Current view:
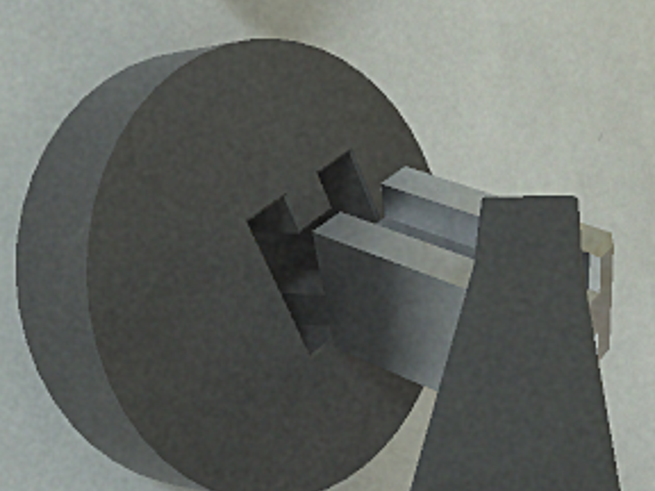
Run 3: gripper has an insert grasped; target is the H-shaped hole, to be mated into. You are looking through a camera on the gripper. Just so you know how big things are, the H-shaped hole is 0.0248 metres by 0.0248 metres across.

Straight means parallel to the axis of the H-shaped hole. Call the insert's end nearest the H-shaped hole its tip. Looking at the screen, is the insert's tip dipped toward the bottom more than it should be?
No
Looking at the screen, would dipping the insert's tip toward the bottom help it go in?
Yes
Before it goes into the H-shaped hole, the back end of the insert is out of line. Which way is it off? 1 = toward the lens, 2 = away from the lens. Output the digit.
2
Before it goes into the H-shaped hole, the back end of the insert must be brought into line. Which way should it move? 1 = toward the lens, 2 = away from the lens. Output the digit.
1
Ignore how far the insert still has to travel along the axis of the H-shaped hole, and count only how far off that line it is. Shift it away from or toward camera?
Toward
